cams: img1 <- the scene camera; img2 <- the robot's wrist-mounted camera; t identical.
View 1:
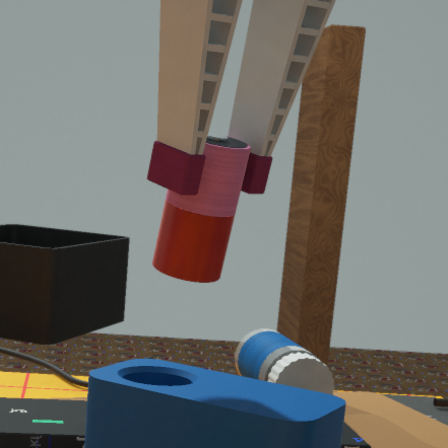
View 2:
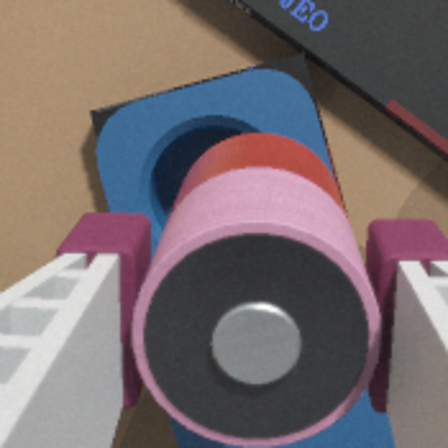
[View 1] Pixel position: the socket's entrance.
x=157, y=375

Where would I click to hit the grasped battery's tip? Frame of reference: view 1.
x=186, y=270

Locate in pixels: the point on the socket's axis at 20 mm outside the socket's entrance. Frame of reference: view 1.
x=161, y=323

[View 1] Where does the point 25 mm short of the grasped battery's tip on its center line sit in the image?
x=200, y=206

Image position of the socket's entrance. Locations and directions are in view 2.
x=214, y=191

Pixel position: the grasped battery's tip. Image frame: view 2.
x=259, y=213

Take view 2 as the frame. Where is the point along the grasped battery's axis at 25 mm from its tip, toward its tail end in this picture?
x=258, y=264

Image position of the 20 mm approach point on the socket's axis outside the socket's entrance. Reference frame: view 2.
x=210, y=194

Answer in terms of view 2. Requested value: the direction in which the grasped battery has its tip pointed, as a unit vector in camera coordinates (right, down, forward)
[0.01, -0.19, 0.98]

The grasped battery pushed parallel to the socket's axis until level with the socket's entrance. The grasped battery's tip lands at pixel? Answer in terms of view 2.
x=255, y=201

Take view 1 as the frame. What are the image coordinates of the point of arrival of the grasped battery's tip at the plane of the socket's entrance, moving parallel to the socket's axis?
x=177, y=374

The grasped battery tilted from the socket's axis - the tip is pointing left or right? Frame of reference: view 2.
Right

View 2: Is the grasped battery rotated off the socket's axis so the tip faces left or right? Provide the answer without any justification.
Right

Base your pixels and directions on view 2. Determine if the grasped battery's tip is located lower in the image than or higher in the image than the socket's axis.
Lower

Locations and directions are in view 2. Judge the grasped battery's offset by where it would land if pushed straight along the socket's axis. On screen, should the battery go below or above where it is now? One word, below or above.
above

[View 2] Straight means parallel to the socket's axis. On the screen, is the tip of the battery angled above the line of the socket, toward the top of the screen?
Yes

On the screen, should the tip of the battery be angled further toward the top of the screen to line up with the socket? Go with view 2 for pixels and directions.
No
